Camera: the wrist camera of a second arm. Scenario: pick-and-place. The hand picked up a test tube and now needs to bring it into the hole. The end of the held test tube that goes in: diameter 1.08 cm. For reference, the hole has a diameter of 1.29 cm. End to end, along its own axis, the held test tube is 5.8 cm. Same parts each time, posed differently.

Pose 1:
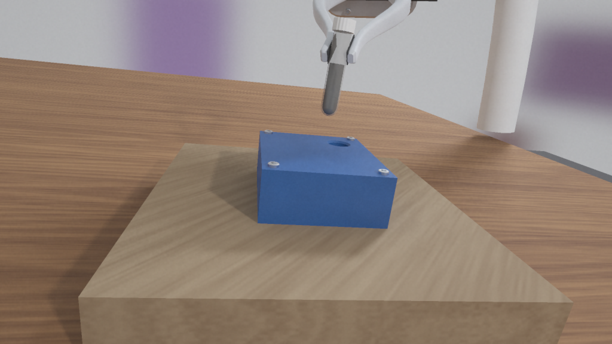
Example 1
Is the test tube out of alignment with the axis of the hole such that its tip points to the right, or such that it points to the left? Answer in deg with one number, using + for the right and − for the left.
-2.7

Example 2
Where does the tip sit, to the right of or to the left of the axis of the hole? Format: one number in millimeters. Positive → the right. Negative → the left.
-9.2

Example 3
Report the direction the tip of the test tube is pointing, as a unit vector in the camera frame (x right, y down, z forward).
[-0.16, 0.95, 0.26]

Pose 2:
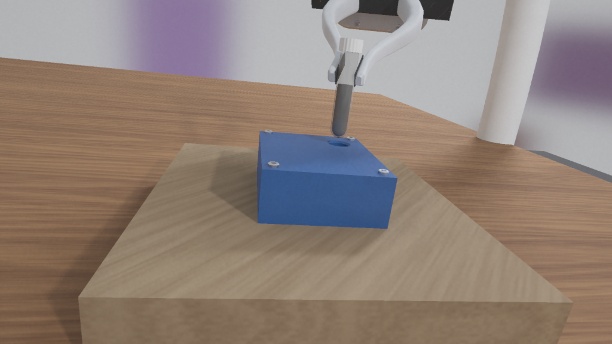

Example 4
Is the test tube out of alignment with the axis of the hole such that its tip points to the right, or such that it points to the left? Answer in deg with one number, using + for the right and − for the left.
0.0

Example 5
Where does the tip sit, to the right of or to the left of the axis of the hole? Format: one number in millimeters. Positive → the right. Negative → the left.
-1.0

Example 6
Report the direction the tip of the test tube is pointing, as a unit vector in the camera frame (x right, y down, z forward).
[-0.11, 0.94, 0.31]

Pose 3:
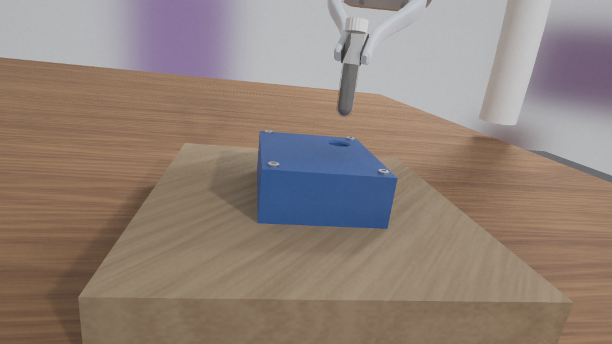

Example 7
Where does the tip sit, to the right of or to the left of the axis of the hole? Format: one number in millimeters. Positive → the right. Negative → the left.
0.7

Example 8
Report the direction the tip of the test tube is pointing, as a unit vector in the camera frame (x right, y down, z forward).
[-0.12, 0.97, 0.23]

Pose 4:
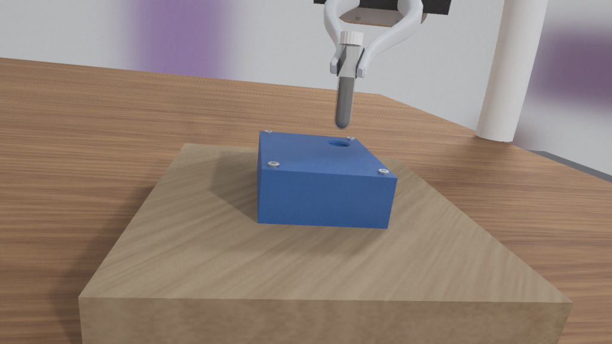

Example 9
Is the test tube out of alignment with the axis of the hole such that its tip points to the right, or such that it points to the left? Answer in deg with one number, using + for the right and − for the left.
1.9

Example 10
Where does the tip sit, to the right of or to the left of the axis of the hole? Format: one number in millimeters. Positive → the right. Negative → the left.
0.4

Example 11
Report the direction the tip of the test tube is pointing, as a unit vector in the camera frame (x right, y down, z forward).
[-0.09, 0.97, 0.23]

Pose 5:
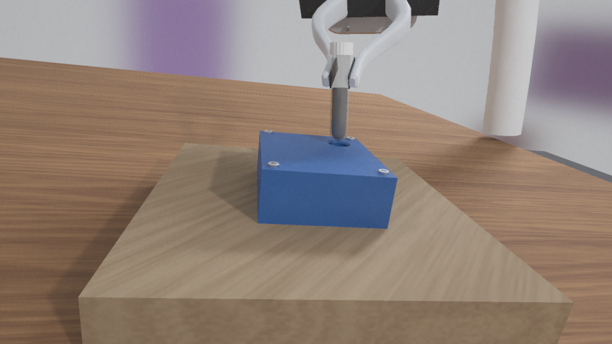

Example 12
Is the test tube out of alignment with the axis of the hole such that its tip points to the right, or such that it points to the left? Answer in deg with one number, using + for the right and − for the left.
6.1

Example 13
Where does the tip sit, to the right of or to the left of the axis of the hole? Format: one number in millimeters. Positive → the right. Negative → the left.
-0.5

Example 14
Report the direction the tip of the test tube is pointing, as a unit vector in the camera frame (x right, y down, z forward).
[-0.01, 0.96, 0.28]
